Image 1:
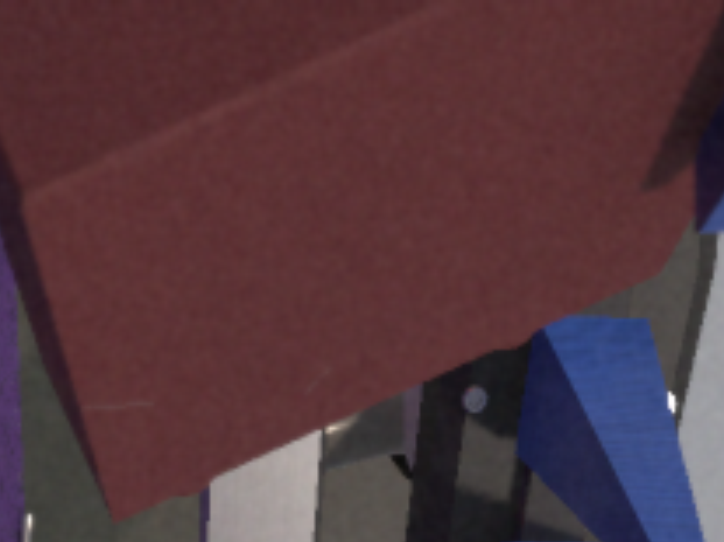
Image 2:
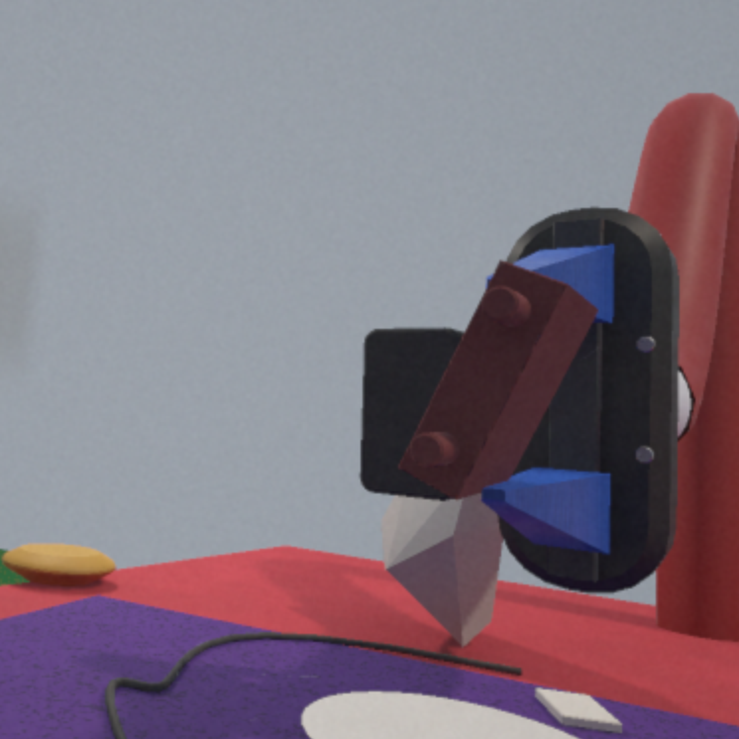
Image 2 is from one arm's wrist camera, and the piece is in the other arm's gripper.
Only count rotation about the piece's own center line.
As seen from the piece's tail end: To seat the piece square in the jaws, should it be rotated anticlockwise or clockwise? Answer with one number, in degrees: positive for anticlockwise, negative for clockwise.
-24
